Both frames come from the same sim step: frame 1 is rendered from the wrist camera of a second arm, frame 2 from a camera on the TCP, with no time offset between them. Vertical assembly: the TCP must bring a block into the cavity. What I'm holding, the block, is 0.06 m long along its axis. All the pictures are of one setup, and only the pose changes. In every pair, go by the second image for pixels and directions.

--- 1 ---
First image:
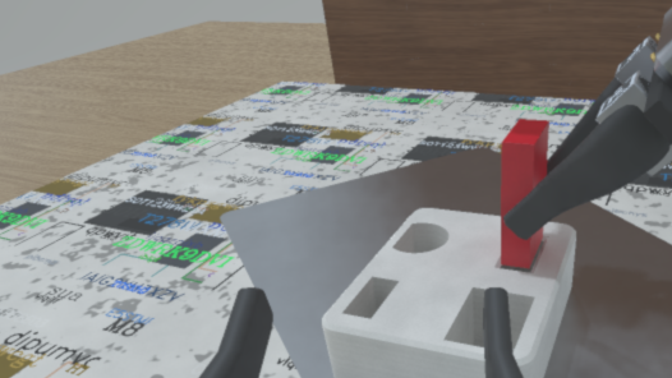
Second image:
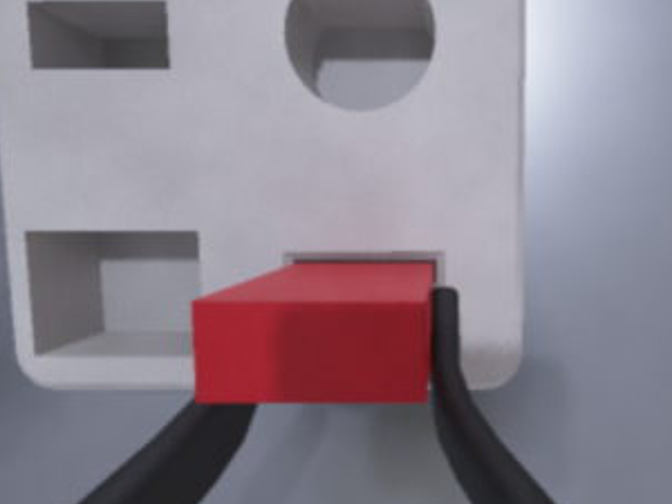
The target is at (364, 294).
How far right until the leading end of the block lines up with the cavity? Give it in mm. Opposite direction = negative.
0.0
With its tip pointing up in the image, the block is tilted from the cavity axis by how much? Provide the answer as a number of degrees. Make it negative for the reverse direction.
0
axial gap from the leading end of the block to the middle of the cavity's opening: 0.5 mm

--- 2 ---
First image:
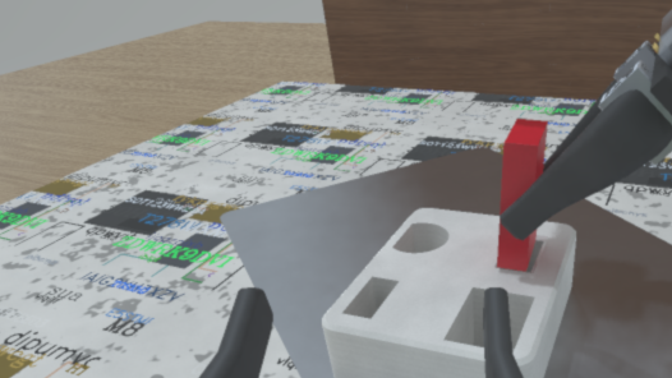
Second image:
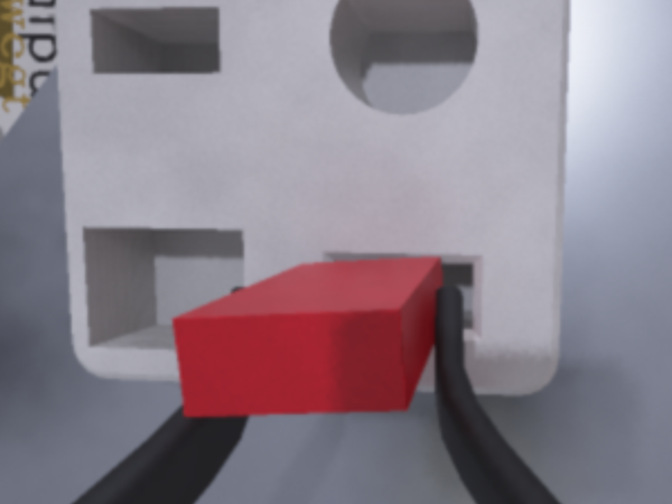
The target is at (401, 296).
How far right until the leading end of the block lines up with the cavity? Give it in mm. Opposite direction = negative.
5.8
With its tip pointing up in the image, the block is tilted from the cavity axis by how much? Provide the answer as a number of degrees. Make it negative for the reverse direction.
3
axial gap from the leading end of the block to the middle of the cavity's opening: 2.4 mm

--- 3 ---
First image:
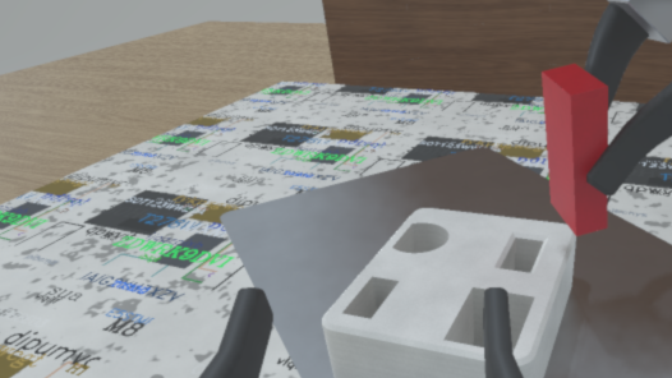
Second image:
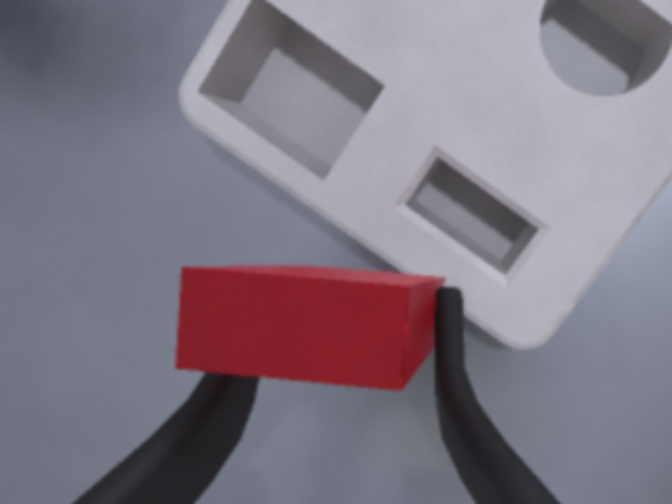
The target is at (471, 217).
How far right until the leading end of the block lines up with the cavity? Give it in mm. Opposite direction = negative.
21.1
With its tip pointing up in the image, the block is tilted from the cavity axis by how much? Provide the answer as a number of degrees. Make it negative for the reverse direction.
-8
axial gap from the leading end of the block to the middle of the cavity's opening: 27.0 mm
